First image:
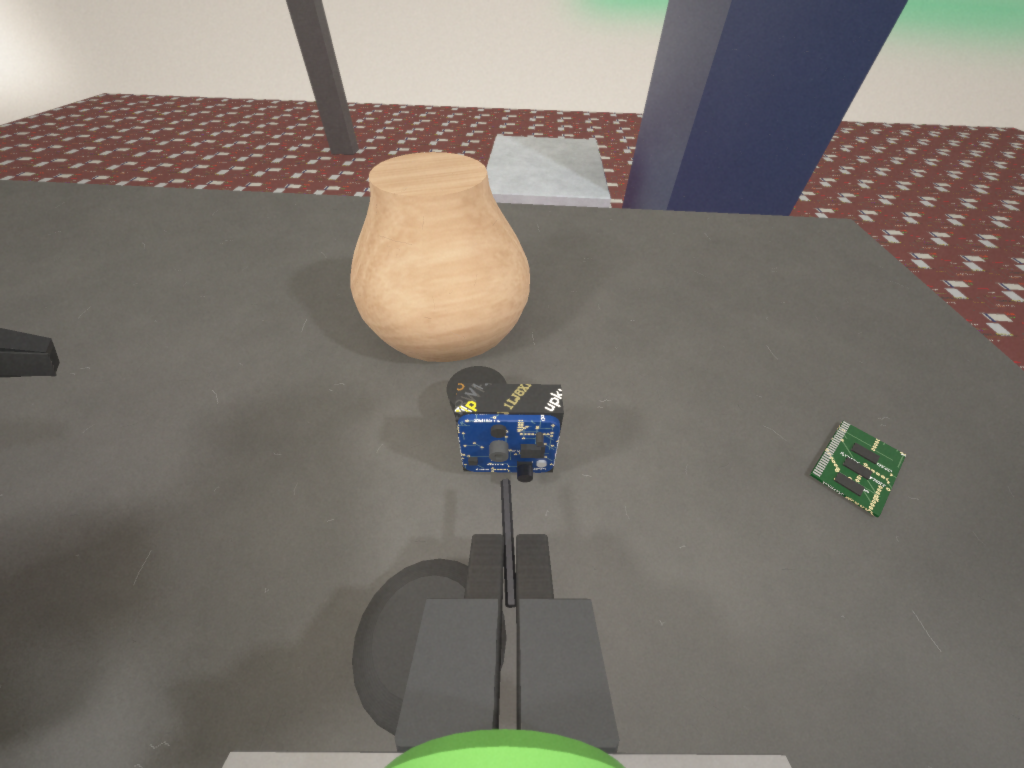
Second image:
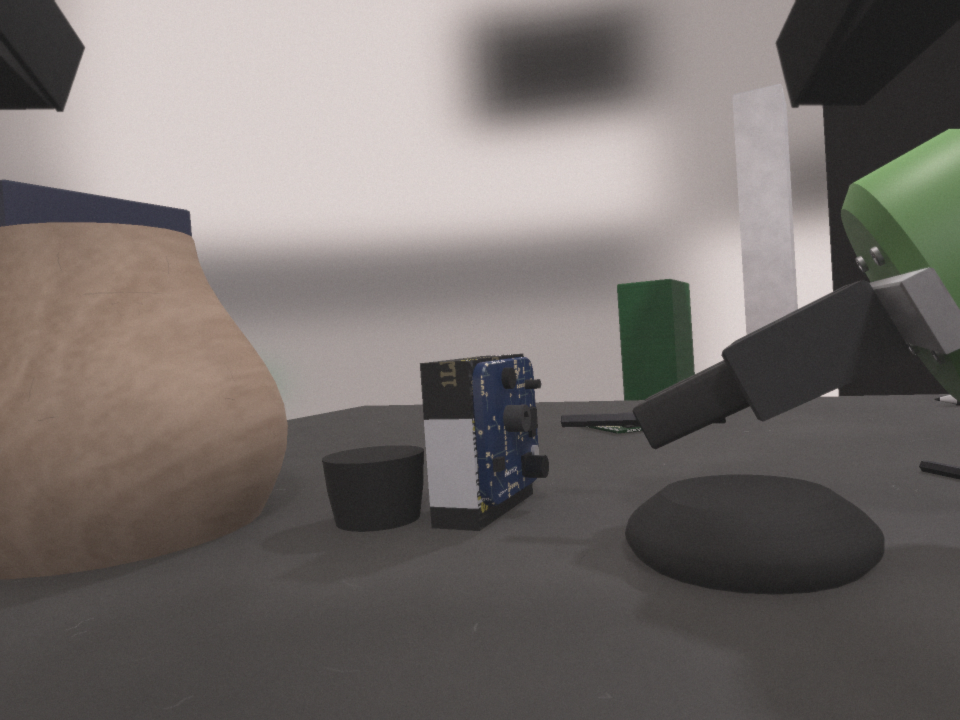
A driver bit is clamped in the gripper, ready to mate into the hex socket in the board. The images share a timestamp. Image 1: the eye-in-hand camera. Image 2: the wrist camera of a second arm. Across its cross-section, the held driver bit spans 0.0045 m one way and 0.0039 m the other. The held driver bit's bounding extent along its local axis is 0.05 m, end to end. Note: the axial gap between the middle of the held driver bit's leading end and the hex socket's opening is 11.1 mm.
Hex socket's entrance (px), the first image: x=498, y=457
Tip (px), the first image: x=505, y=480
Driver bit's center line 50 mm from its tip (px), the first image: x=511, y=606
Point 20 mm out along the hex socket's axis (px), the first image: x=497, y=497
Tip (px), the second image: x=562, y=420
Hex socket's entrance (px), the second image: x=526, y=418
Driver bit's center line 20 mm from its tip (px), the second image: x=623, y=419
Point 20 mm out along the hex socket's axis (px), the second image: x=585, y=417
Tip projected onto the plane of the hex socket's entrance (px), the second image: x=530, y=421
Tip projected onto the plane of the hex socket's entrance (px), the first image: x=505, y=458

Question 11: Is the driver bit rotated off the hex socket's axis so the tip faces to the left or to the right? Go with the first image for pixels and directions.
Left

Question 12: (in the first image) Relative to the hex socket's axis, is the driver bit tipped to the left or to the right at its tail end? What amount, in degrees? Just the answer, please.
Right, 3.4°

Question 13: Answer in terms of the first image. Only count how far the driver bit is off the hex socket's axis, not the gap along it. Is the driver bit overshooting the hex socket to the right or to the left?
right

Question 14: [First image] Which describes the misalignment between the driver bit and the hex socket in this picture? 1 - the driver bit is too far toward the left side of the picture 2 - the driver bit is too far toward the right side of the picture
2

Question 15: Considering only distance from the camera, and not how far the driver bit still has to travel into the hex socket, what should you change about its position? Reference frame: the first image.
Move it closer to the camera

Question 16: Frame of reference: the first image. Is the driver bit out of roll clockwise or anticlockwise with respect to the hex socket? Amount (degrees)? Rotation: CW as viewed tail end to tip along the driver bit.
Anticlockwise, 1.2°

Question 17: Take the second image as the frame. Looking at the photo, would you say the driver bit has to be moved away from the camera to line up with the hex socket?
No

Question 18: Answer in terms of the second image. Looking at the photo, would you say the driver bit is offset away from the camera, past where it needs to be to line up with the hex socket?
Yes
